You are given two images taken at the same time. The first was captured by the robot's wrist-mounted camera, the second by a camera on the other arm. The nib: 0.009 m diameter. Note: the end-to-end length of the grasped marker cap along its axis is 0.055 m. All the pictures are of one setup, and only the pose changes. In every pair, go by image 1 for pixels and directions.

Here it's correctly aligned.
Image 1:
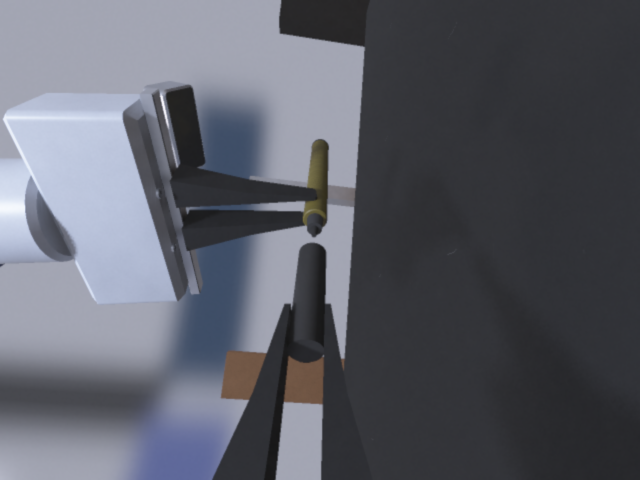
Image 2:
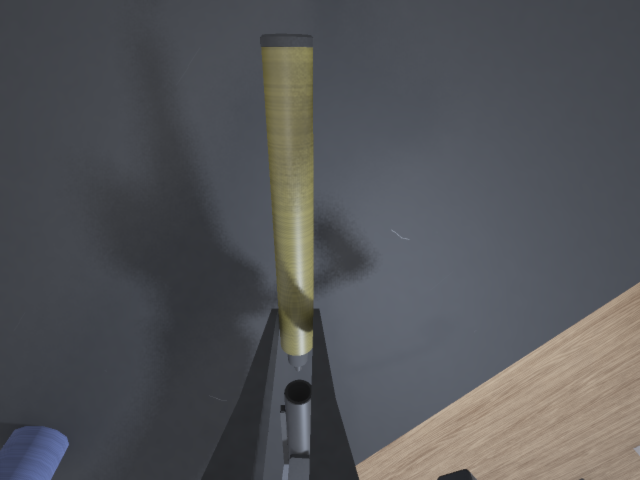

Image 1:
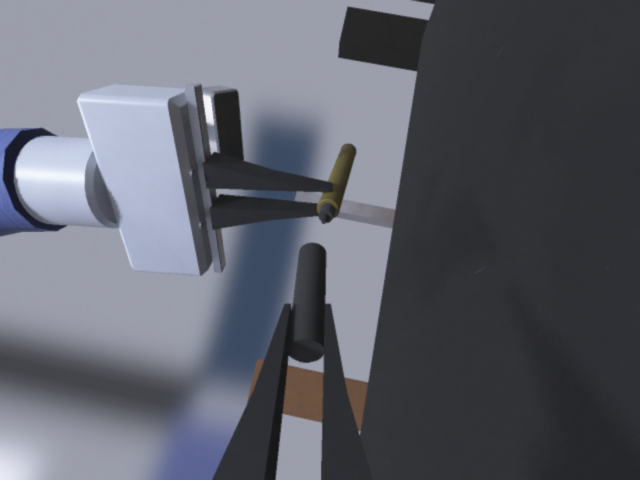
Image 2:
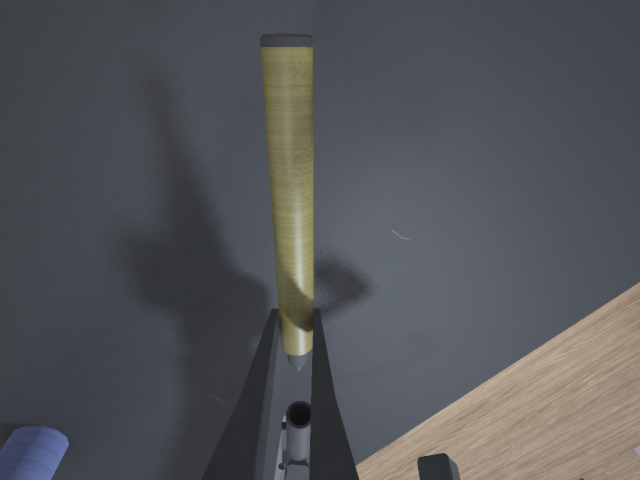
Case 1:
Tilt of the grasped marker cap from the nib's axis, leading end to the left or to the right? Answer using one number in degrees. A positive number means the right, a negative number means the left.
-9
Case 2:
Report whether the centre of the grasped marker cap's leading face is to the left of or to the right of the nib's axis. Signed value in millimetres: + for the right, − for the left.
-0.1
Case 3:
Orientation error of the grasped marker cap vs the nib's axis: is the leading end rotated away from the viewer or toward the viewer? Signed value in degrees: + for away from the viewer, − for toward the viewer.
-1

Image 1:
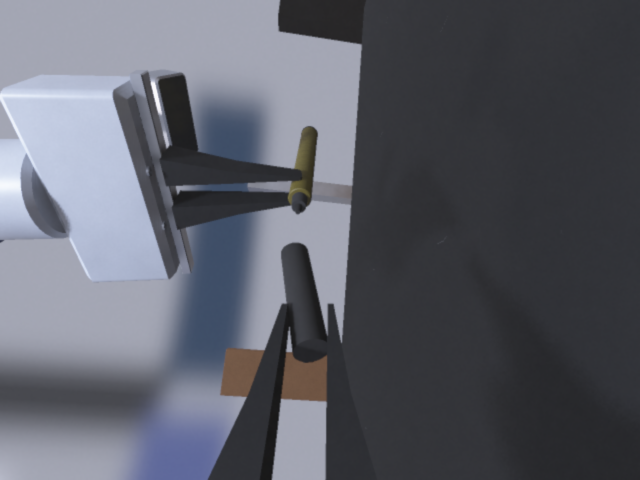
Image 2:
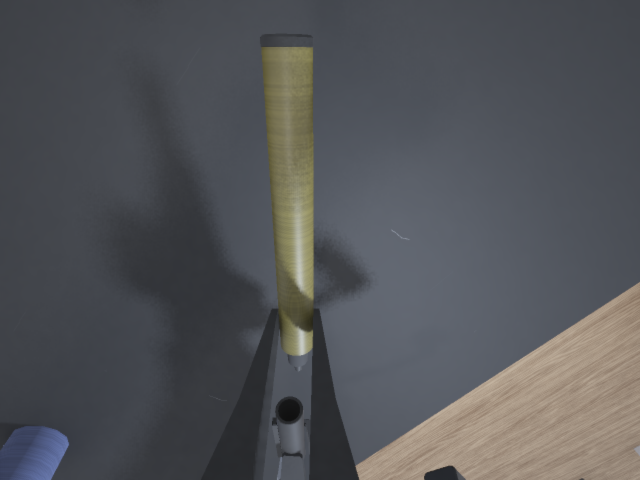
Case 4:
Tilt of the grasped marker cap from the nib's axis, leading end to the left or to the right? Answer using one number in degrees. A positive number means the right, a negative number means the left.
-11
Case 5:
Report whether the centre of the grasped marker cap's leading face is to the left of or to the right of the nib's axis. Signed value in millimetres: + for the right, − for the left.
1.3
